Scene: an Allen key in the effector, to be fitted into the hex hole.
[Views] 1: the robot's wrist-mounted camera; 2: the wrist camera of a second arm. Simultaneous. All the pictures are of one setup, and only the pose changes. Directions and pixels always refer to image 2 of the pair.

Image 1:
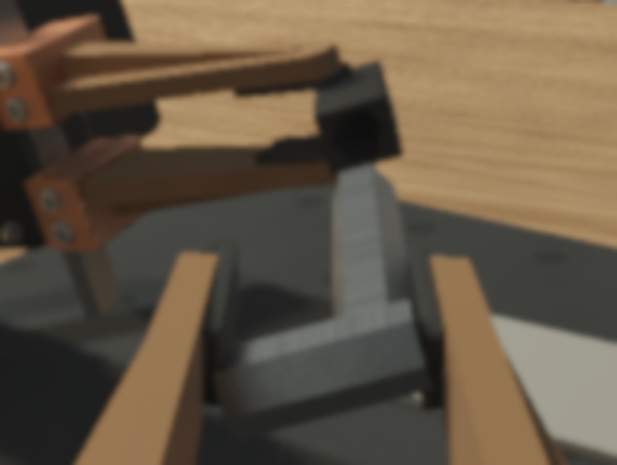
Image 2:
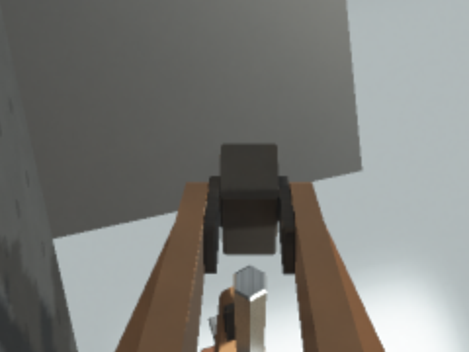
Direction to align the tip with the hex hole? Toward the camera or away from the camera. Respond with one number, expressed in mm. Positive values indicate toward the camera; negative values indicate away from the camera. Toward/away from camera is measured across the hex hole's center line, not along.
0.0
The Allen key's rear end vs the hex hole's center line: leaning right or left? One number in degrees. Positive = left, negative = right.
0
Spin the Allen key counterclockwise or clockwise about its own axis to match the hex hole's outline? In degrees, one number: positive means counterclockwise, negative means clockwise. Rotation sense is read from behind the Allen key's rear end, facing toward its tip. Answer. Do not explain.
0
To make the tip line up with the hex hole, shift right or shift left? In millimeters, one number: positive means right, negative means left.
-0.1

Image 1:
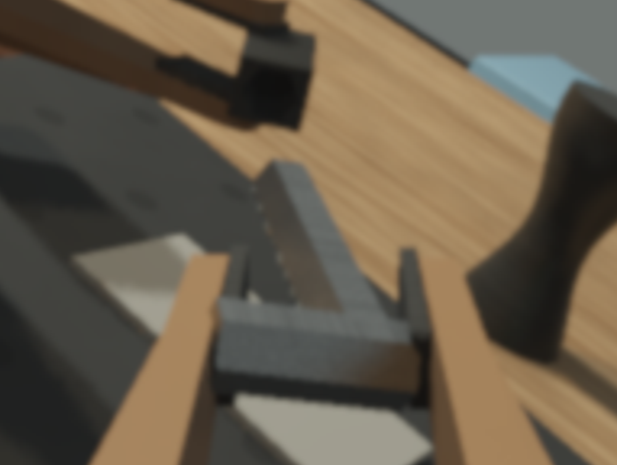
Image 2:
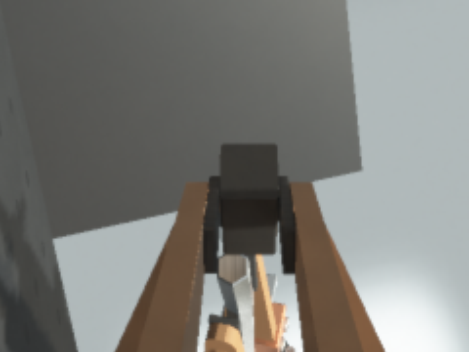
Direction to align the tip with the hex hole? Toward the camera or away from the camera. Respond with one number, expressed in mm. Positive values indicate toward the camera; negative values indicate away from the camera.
4.2
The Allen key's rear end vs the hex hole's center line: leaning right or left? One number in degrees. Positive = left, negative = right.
-2
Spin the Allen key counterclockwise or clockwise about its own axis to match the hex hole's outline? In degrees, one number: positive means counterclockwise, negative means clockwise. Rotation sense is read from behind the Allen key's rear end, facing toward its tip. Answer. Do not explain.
1
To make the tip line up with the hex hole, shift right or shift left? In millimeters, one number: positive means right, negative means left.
4.4

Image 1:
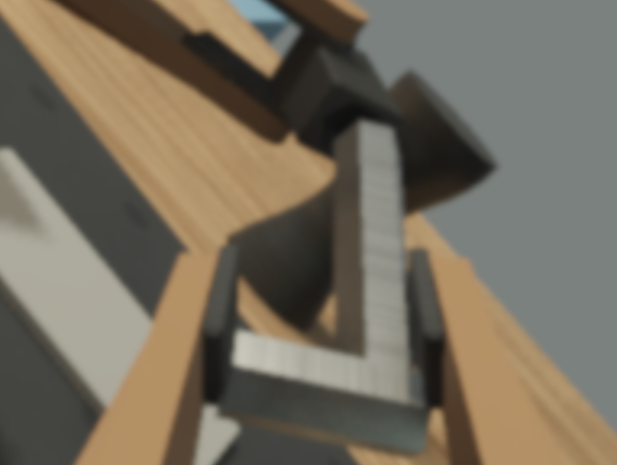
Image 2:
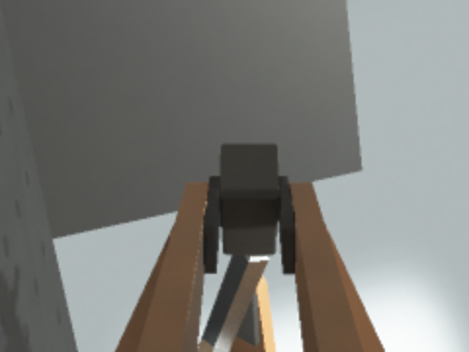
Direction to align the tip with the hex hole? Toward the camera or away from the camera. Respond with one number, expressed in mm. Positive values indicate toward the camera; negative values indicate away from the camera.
0.1
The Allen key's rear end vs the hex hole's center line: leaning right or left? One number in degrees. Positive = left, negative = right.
13
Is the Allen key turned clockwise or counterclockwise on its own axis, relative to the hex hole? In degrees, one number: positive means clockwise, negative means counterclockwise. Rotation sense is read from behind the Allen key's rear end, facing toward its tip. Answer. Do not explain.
-18
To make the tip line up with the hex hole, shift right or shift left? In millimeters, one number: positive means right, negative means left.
-1.4

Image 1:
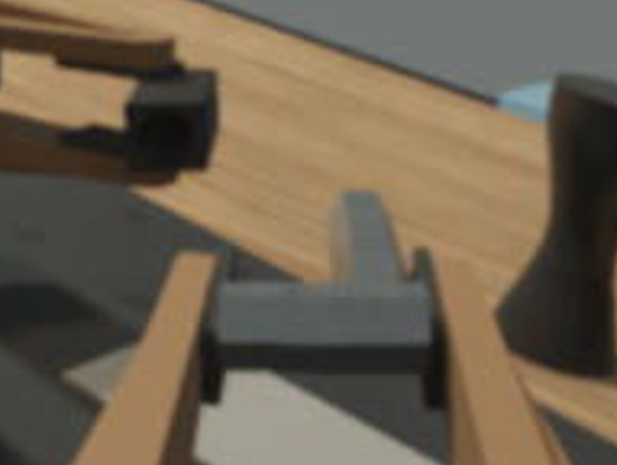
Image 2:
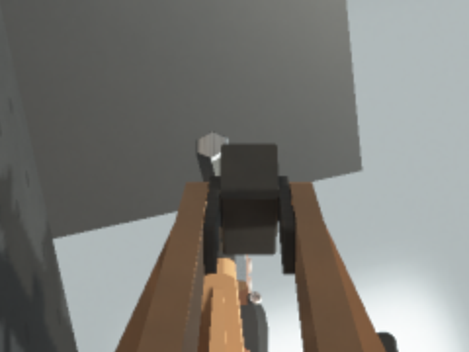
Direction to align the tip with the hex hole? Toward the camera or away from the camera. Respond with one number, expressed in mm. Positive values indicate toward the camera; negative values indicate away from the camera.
30.1
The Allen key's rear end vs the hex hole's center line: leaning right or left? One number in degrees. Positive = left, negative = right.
-5
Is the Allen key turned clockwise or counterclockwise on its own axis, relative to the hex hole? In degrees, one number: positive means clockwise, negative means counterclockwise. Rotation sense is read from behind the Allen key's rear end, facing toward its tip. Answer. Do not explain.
1
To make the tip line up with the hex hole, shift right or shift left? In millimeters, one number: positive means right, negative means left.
8.3

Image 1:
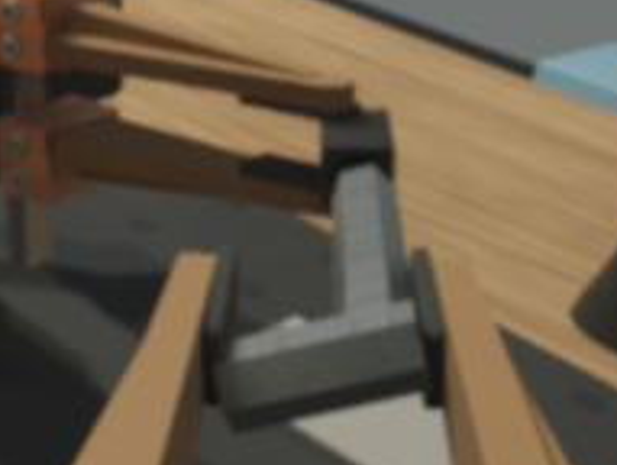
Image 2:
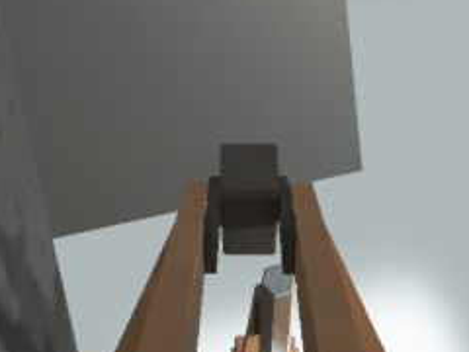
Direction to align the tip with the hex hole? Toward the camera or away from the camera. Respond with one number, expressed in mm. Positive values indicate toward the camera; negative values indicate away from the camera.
0.5
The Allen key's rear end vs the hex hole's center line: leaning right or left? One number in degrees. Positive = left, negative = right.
0
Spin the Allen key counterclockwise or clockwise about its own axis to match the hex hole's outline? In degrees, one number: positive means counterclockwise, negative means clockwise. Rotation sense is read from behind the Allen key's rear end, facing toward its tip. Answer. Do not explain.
-15
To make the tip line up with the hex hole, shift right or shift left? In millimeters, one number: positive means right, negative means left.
-7.4
